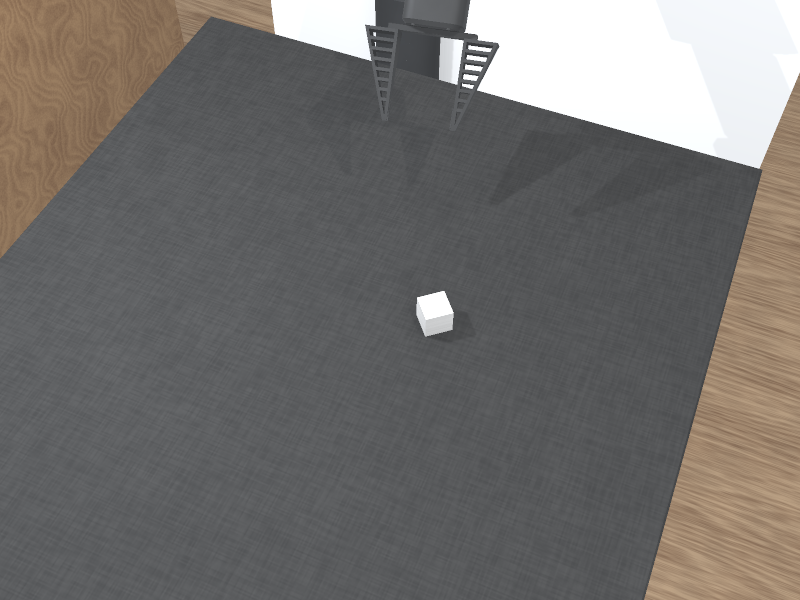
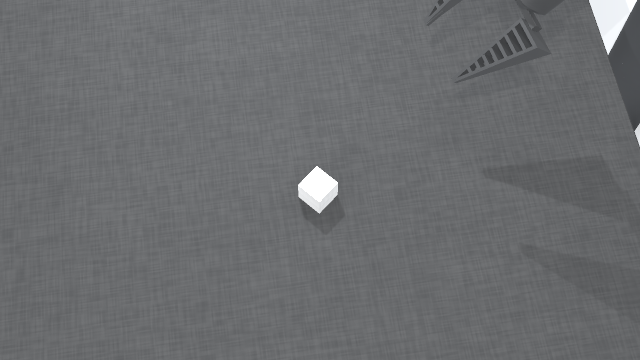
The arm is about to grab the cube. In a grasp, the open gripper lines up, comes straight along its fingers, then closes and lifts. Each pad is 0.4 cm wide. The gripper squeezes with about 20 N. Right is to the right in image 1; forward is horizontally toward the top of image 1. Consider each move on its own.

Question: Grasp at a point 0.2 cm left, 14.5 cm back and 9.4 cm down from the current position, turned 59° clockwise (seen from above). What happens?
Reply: The fingers miss it, and close on air.

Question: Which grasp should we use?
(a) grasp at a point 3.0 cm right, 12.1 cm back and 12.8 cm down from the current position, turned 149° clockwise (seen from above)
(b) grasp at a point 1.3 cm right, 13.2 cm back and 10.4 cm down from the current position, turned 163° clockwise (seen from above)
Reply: (b)

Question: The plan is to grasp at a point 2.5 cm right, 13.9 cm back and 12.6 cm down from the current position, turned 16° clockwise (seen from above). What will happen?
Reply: It slips out as the fingers close.

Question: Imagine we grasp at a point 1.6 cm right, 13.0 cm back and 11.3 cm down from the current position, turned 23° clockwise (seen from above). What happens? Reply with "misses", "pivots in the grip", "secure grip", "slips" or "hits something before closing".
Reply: slips

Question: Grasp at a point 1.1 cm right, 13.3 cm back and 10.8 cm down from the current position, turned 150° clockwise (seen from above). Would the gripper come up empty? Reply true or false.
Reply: false

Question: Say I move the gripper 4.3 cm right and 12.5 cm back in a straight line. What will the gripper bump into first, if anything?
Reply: Nothing

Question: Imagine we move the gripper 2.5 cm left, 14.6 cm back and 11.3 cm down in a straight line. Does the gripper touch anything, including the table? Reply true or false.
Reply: true

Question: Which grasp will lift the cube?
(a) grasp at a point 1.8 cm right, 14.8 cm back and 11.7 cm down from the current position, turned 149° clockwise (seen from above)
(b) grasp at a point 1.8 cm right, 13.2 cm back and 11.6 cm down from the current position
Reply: (a)

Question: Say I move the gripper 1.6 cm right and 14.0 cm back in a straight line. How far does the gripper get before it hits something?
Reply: All the way

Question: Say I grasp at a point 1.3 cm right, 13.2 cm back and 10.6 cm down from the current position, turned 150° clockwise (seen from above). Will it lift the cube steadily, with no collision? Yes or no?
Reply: Yes

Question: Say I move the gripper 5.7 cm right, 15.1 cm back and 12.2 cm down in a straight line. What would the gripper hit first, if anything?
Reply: The cube

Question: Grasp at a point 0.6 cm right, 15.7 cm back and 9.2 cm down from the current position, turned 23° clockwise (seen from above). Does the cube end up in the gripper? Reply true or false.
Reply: false

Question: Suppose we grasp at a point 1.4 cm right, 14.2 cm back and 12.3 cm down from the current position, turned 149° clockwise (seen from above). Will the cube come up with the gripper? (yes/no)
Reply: yes

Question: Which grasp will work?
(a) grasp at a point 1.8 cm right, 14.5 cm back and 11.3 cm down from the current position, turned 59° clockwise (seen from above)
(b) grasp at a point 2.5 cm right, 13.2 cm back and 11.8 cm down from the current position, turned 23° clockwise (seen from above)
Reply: (a)

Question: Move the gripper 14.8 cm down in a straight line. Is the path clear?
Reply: No
